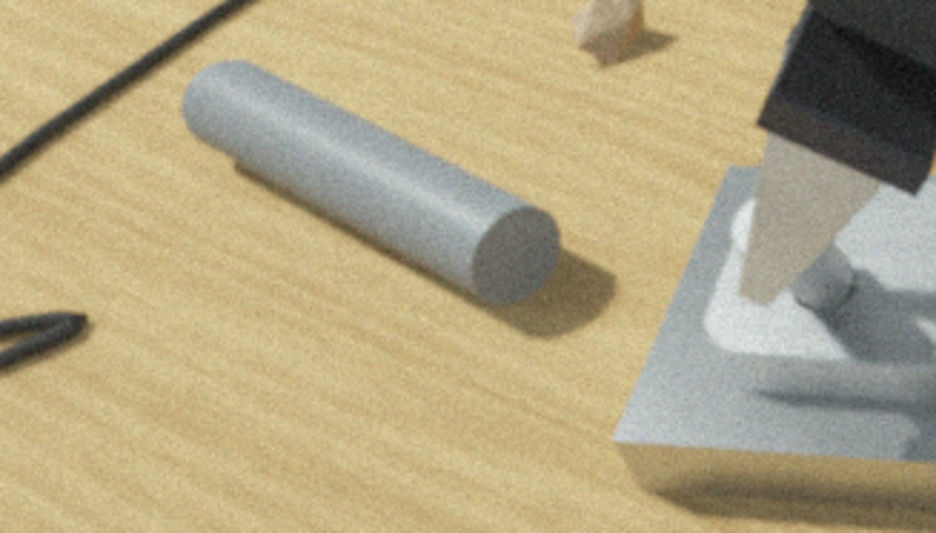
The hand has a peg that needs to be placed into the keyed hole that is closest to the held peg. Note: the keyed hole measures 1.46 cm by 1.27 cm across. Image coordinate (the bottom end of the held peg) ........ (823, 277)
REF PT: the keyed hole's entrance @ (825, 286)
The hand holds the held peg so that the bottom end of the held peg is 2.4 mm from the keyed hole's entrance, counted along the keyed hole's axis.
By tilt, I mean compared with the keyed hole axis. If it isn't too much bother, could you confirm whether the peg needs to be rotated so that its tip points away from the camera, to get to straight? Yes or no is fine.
No

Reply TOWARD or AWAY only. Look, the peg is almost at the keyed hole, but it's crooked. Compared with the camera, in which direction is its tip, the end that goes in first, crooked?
AWAY

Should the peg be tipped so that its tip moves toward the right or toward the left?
Its tip should move toward the left.

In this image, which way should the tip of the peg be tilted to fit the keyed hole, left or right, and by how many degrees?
Left, 14.8 degrees
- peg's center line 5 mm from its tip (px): (814, 269)
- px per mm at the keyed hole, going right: 5.4
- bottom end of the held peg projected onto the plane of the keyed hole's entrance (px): (826, 286)
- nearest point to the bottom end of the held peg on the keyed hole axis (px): (822, 277)
